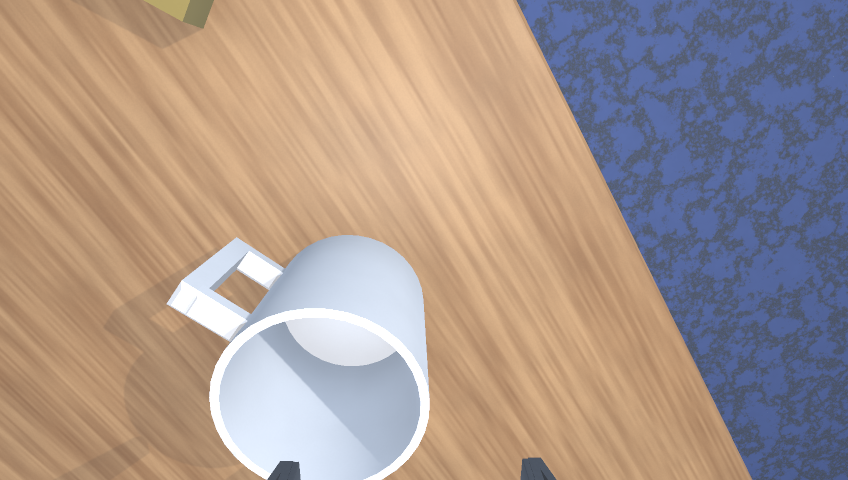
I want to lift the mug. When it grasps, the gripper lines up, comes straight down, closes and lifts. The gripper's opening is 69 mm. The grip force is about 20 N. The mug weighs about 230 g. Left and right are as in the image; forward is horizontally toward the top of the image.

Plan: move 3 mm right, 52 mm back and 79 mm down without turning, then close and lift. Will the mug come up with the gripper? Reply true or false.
false

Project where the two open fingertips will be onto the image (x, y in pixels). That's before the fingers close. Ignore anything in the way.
(351, 431) and (484, 430)

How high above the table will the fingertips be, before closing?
40 mm

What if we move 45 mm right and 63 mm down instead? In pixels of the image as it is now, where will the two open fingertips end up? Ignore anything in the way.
(434, 360) and (587, 359)

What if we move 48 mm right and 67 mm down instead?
(441, 354) and (591, 353)

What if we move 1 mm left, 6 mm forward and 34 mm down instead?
(318, 388) and (499, 387)
